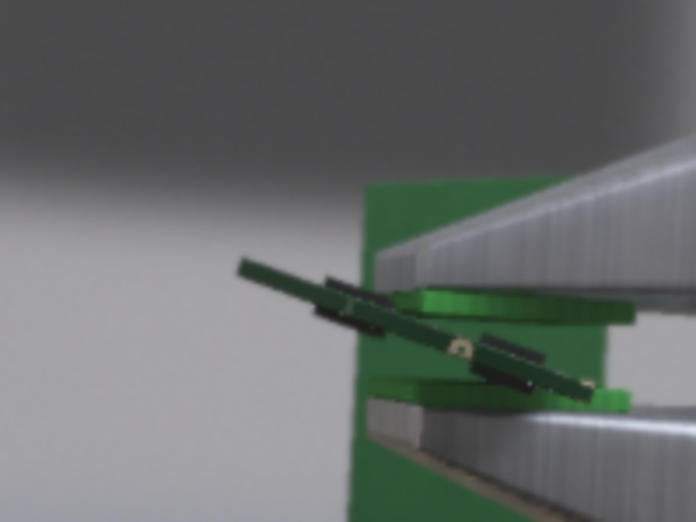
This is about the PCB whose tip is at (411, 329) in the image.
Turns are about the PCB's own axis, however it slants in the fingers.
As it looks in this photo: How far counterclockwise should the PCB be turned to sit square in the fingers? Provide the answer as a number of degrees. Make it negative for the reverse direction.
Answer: 17
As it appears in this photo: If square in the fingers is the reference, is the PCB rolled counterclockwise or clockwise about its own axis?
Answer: clockwise
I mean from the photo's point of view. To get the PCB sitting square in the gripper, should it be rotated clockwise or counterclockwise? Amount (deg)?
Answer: counterclockwise, 17°
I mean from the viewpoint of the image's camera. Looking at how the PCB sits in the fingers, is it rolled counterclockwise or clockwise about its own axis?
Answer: clockwise
